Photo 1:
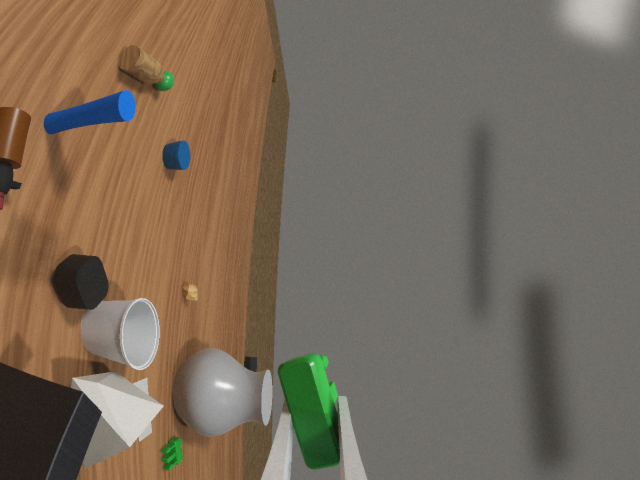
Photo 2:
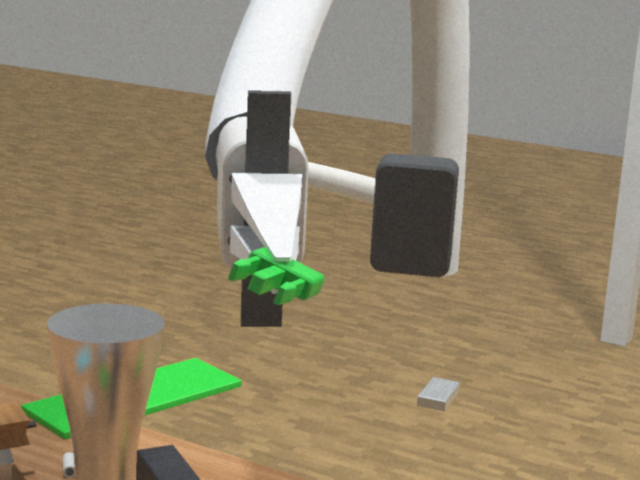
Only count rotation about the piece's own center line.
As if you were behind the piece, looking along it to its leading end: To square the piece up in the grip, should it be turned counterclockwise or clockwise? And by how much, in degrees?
clockwise, 15.7 degrees
